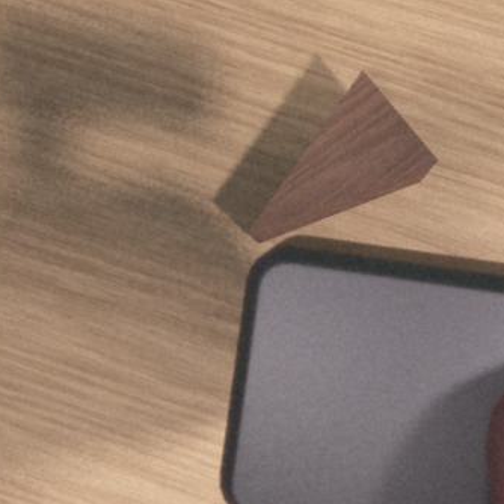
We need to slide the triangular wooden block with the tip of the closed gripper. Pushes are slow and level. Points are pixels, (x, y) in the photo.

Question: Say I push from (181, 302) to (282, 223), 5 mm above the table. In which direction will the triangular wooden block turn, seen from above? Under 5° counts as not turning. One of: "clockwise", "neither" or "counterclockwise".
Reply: neither

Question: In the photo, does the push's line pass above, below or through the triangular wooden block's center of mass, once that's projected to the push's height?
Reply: Through it

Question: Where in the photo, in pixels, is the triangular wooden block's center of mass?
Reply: (347, 165)
